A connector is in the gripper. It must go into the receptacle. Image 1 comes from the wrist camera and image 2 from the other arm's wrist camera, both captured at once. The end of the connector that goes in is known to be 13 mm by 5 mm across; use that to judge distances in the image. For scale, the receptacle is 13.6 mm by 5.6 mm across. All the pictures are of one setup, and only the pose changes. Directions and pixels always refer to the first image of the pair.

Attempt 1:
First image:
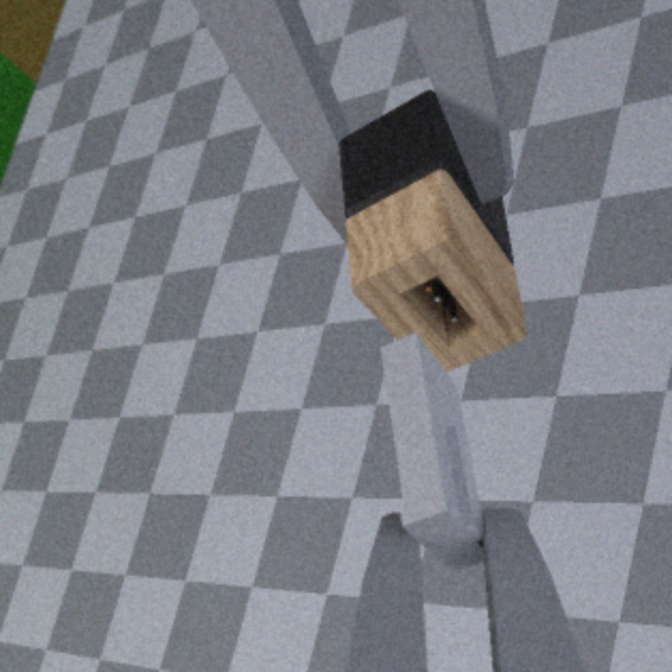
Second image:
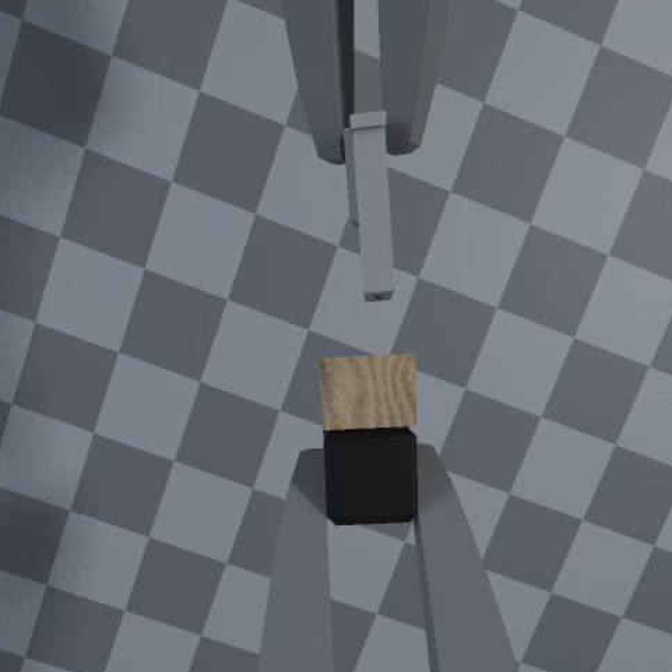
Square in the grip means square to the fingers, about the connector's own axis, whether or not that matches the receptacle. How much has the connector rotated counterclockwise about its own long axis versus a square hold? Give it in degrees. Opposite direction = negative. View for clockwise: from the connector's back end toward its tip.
26

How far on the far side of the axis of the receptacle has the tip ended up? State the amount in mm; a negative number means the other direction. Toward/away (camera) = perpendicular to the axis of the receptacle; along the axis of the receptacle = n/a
-2.2
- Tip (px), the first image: x=419, y=365
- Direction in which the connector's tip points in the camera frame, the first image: [-0.12, -0.90, 0.43]

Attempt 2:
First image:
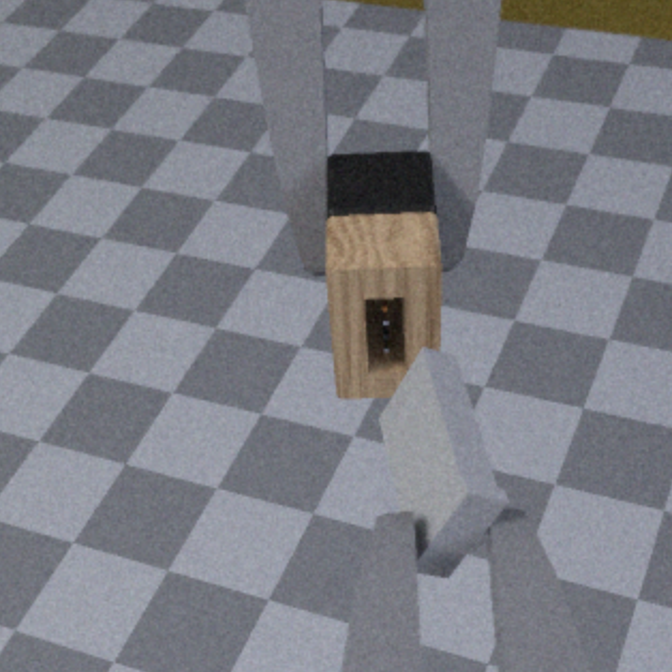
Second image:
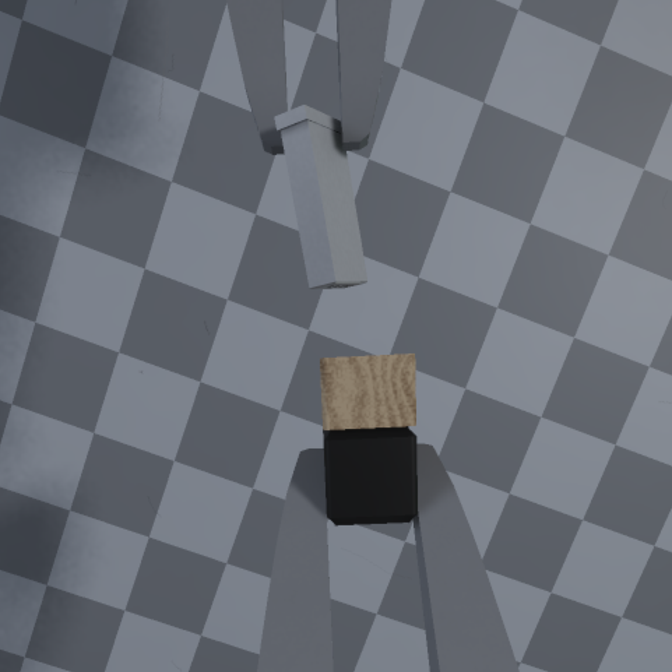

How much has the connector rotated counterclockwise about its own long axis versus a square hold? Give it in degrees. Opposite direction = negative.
-28

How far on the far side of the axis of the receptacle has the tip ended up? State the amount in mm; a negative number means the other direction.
-1.7
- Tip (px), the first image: x=416, y=386
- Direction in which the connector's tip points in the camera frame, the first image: [-0.16, -0.80, 0.58]

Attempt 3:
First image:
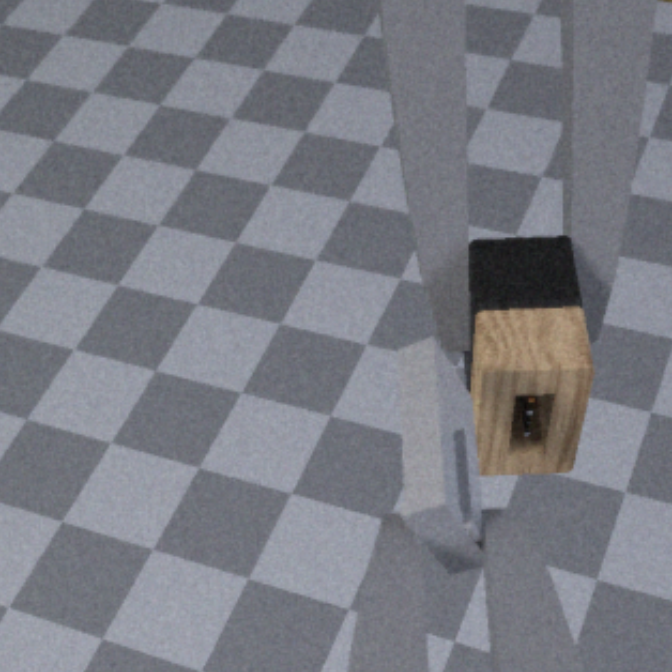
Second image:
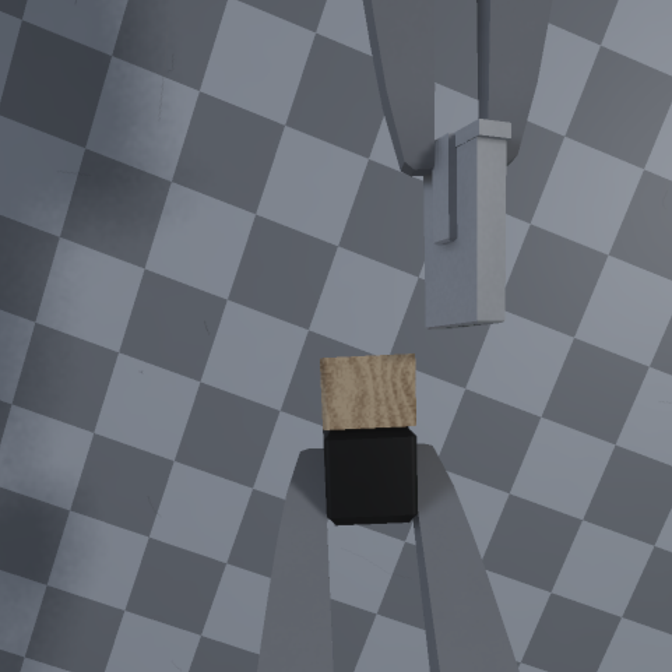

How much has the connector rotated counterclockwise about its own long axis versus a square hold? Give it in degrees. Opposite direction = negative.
25

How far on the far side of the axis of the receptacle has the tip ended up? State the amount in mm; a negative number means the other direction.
-17.8
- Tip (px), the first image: x=435, y=372
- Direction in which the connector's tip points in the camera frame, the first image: [-0.03, -0.87, 0.50]

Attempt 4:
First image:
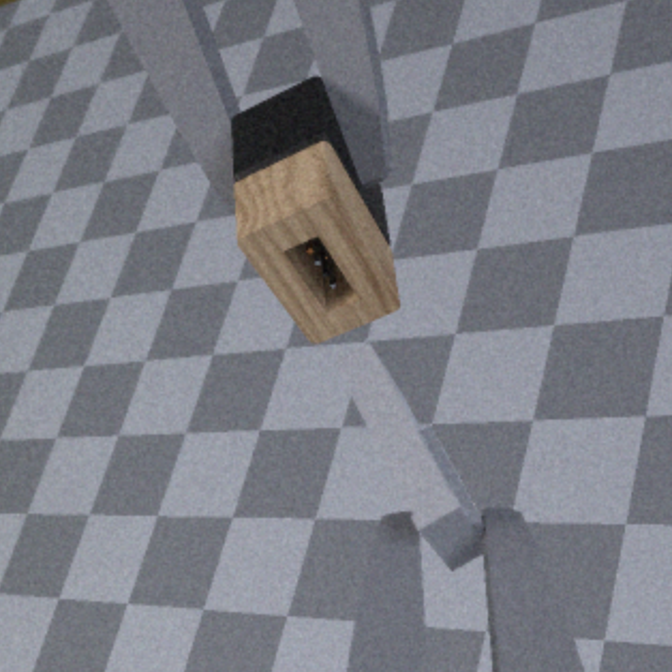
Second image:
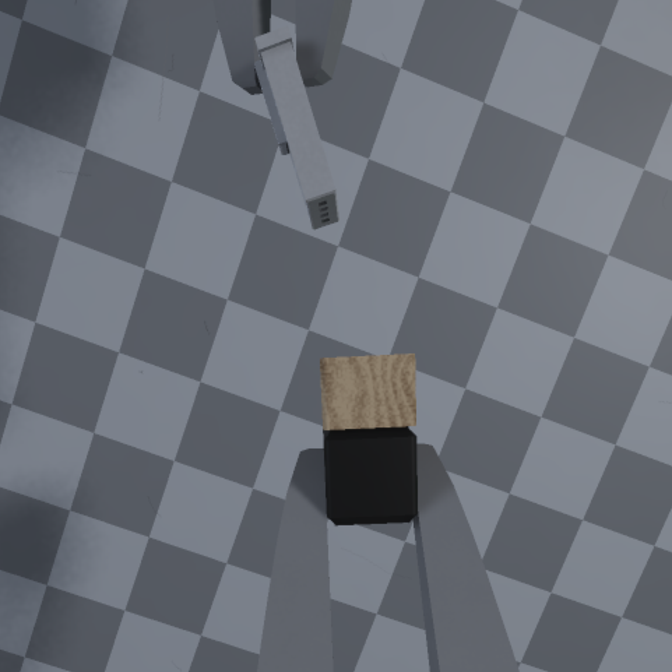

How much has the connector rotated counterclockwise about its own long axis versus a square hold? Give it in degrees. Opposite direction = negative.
19

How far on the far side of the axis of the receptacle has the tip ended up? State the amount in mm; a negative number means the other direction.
-4.5
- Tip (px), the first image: x=368, y=377
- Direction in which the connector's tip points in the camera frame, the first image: [-0.39, -0.82, 0.41]

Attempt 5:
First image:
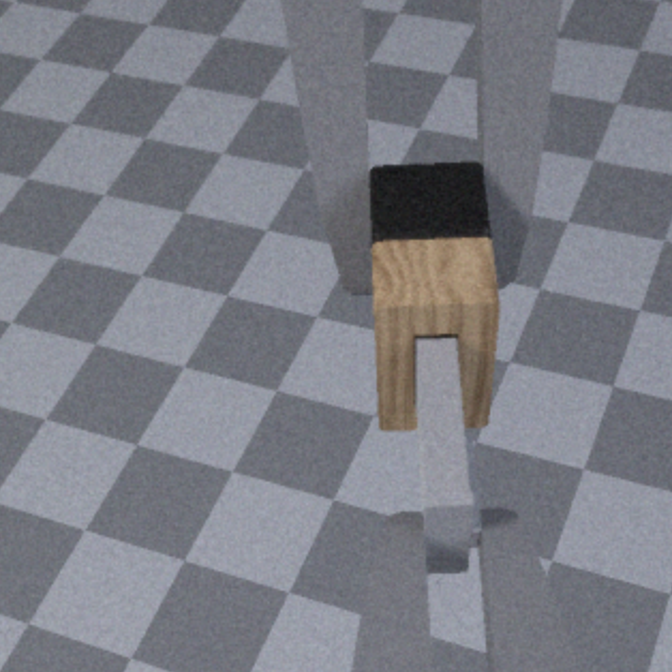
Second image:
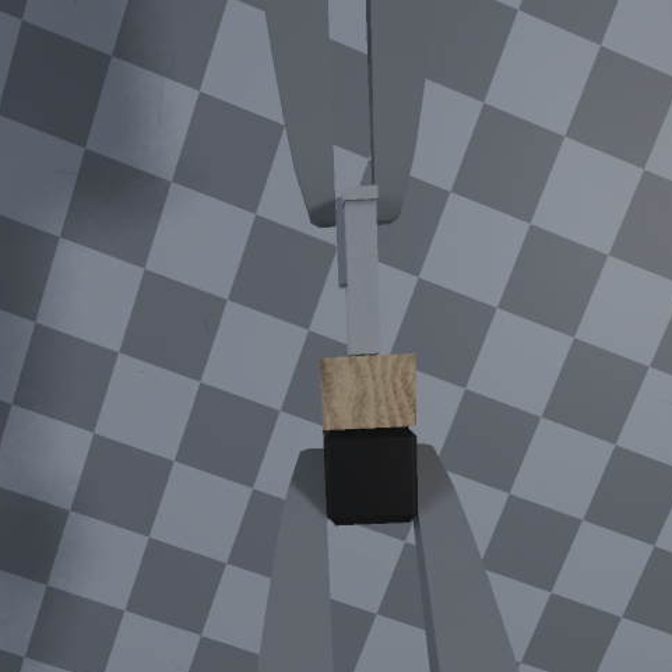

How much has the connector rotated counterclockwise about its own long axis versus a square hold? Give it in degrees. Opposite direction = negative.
0

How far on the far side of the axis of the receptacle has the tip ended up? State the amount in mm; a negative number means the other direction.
0.0
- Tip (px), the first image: x=435, y=372
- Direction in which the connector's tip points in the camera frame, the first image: [-0.03, -0.87, 0.50]
